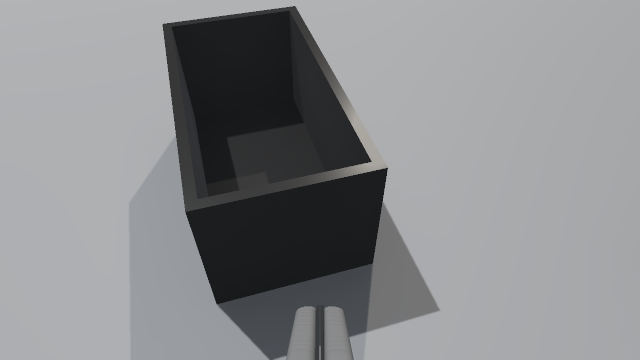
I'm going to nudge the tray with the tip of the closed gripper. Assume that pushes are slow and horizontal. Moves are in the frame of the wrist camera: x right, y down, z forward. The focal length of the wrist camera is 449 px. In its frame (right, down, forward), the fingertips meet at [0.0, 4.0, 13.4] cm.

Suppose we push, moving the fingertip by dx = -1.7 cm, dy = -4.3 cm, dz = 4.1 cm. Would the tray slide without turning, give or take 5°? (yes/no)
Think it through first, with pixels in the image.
The push goes from [320, 314] to [275, 171].
In the image, it goes mostly up.
The center of mass is at [262, 144]. Projected to the push's height, it's at [259, 126].
The push's line passes through the center of mass.
Pushing up, through the center of mass, slides it with almost no turn.
Answer: yes

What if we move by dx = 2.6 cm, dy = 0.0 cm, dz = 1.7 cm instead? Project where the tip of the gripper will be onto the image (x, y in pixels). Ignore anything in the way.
[398, 299]

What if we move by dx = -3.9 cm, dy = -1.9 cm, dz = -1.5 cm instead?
[173, 259]

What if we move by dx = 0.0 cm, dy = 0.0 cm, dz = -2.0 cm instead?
[320, 337]

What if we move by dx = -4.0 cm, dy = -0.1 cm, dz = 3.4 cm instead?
[211, 283]

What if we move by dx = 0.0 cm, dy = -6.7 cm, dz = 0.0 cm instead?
[320, 90]

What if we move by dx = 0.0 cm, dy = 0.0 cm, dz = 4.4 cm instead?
[320, 280]
